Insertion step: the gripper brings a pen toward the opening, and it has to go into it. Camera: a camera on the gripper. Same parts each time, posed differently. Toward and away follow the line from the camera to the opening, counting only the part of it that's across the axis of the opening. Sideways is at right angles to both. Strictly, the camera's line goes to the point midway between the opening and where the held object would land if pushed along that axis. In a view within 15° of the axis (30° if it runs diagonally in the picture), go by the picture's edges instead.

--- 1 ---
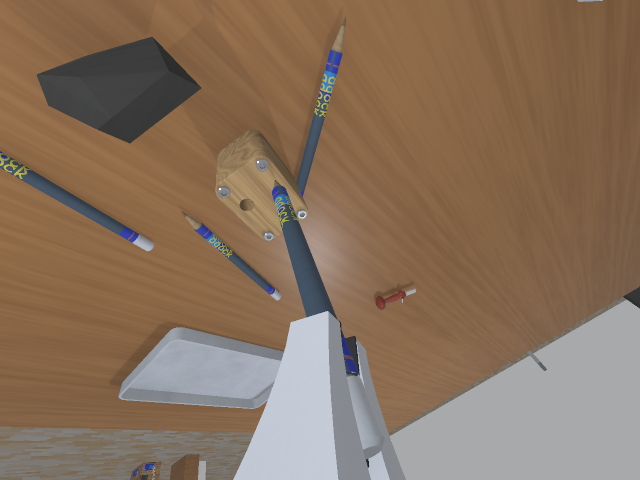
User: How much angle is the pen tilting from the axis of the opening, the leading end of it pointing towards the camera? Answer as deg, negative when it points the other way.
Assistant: -5
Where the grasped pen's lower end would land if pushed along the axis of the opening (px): (275, 180)

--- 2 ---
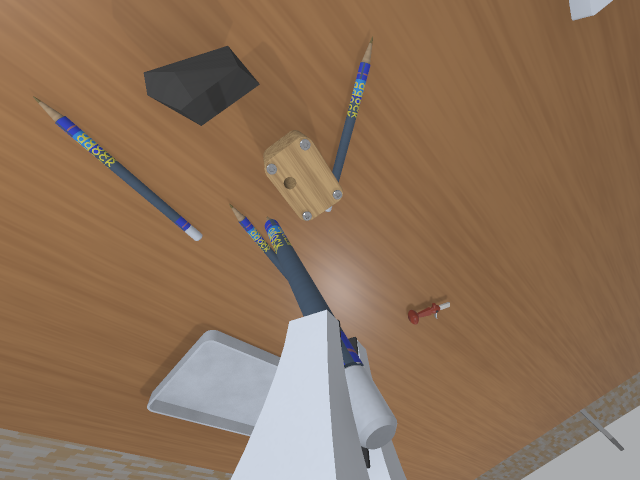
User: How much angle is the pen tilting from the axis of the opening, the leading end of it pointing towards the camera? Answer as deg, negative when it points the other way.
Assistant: -3
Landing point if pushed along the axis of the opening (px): (266, 203)

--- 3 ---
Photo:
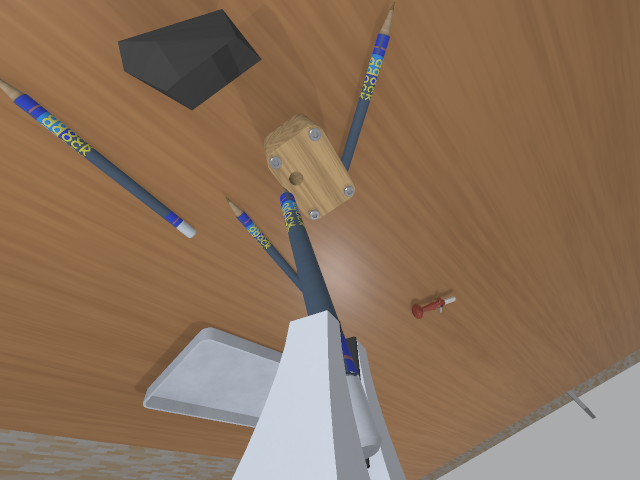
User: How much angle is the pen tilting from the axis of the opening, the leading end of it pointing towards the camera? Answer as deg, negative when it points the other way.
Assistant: 0
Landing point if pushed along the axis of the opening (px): (283, 186)

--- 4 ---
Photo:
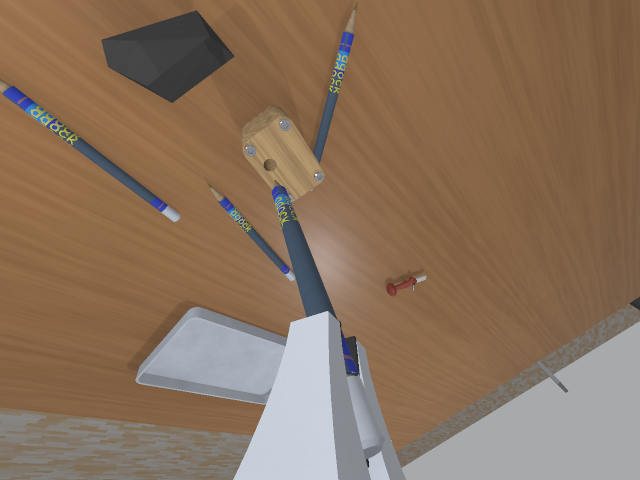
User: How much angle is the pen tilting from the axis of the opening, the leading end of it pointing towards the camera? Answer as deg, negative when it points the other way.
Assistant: 0
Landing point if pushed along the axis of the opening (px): (270, 165)

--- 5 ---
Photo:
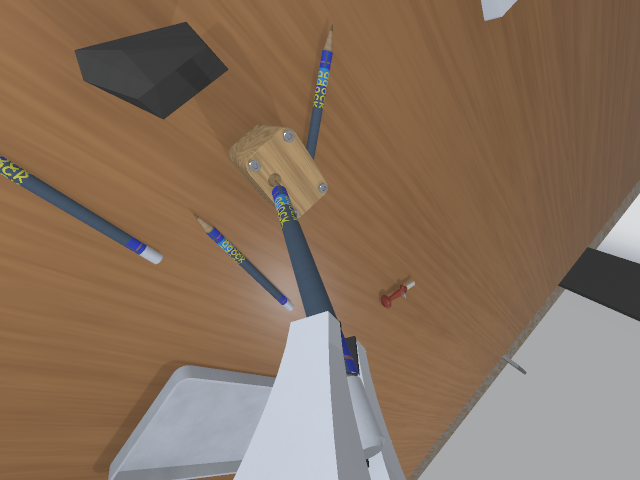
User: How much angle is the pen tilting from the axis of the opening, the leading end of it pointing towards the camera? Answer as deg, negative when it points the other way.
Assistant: -7
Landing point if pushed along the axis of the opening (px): (270, 177)

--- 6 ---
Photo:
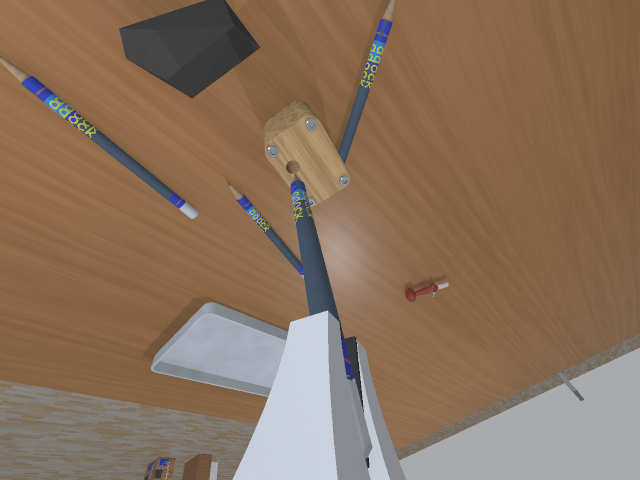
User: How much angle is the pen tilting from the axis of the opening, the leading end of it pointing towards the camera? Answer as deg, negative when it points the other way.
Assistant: -1
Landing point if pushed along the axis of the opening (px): (293, 167)
